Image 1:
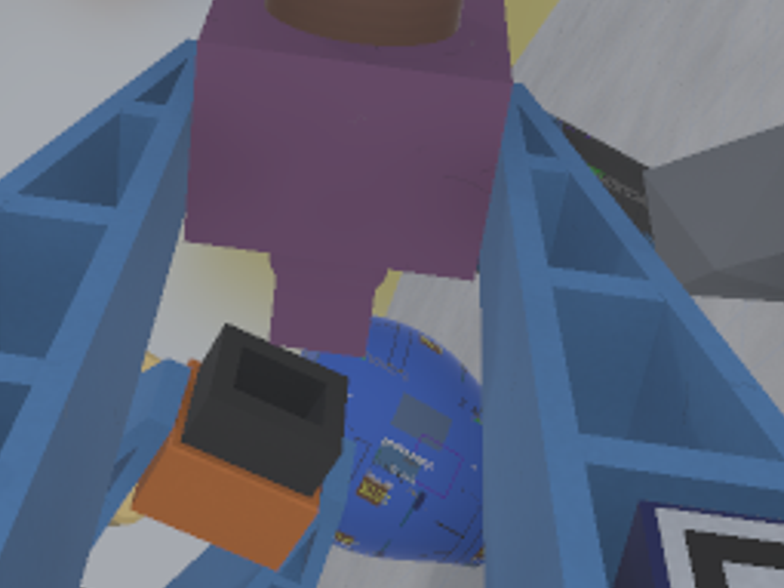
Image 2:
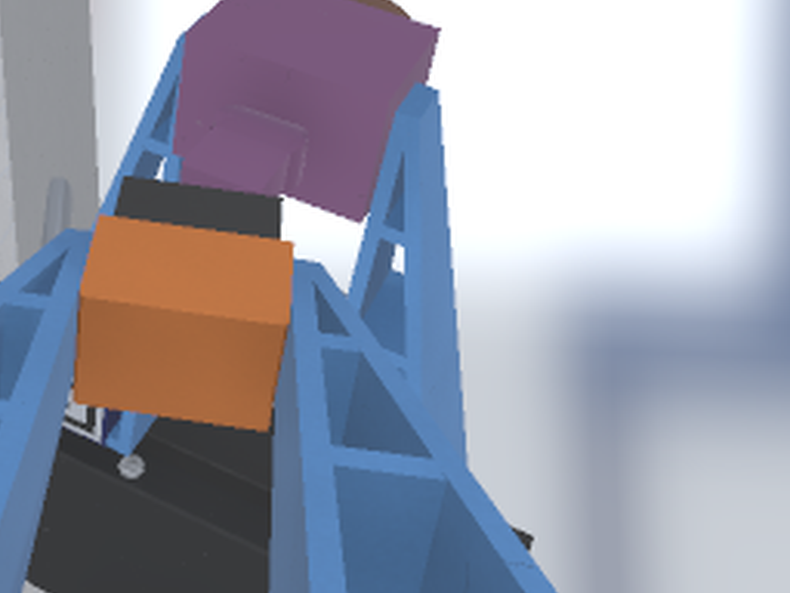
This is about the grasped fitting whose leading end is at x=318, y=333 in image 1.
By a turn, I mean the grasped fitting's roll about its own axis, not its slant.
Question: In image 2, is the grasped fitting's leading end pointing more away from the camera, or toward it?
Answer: Toward

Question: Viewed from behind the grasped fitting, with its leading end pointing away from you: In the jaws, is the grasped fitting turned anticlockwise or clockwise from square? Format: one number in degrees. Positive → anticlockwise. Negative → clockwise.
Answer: 0

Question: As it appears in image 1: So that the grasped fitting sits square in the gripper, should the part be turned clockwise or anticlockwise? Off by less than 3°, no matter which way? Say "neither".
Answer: neither

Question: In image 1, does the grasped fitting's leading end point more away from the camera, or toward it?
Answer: Away
